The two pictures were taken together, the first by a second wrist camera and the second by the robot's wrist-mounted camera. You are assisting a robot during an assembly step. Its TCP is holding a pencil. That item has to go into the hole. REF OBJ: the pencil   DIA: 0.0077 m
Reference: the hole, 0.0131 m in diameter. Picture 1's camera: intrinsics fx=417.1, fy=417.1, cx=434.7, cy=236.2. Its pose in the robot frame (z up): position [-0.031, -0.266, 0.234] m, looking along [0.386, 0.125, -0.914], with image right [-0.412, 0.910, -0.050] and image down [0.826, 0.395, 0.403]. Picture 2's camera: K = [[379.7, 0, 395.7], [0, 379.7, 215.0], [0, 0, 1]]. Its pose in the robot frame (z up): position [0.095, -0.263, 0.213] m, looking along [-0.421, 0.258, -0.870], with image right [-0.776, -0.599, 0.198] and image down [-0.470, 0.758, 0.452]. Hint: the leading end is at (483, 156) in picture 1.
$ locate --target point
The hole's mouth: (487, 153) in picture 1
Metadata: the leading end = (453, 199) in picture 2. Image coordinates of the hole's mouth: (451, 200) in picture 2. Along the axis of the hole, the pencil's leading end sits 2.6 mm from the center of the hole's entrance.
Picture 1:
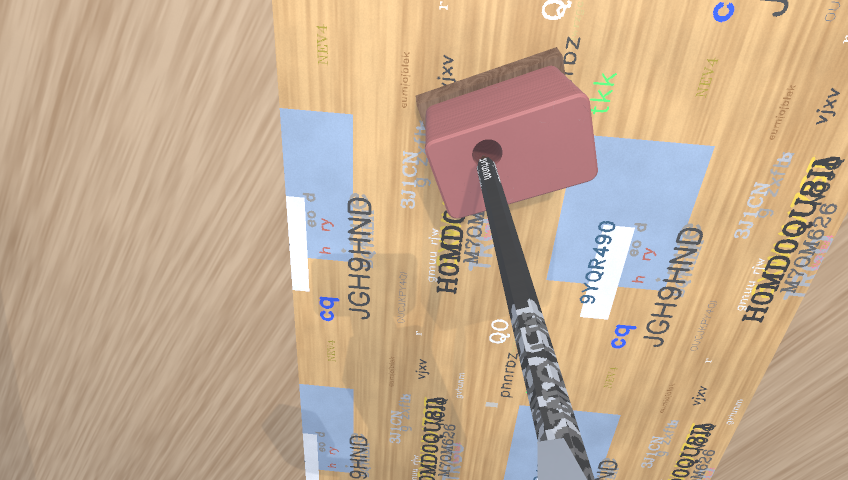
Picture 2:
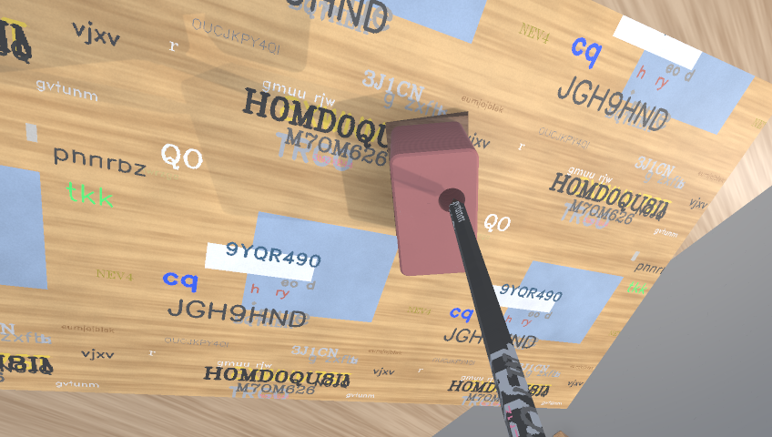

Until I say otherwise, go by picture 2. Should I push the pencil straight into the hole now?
Yes. It's lined up and straight, so guide it straight in.

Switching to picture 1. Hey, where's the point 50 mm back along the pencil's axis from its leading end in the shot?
(500, 218)

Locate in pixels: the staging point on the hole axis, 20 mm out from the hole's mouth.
(493, 174)

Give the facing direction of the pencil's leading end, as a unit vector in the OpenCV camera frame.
[-0.02, -0.57, 0.82]

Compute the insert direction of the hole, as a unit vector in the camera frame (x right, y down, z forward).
[-0.01, -0.57, 0.82]

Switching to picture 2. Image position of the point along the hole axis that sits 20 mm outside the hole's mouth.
(457, 220)

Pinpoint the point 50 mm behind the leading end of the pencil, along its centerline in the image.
(472, 259)

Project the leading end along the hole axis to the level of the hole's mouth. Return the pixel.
(453, 196)

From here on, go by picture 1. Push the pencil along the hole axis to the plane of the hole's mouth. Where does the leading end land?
(482, 153)
